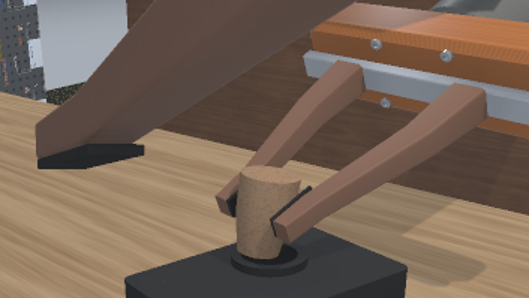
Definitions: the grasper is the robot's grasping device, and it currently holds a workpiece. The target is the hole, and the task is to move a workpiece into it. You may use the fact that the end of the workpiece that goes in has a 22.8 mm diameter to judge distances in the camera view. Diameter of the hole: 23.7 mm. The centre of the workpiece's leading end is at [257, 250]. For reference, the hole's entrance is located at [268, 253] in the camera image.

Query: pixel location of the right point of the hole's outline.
[297, 253]
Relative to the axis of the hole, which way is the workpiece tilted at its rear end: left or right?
Right
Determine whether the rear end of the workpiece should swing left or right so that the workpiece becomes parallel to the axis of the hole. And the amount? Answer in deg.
8 degrees left
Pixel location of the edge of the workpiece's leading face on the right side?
[278, 253]
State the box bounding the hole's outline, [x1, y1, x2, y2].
[240, 242, 297, 264]
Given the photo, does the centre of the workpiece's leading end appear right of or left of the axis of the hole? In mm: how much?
4.6 mm left
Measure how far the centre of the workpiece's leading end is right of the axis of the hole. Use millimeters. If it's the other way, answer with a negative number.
-4.6
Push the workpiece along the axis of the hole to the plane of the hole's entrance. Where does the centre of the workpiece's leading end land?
[257, 256]
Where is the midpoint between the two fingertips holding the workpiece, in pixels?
[250, 218]
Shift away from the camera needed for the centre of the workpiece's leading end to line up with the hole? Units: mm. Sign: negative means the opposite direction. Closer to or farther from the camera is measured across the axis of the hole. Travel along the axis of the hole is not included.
3.4
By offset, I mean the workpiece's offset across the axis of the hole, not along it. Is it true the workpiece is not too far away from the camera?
Yes
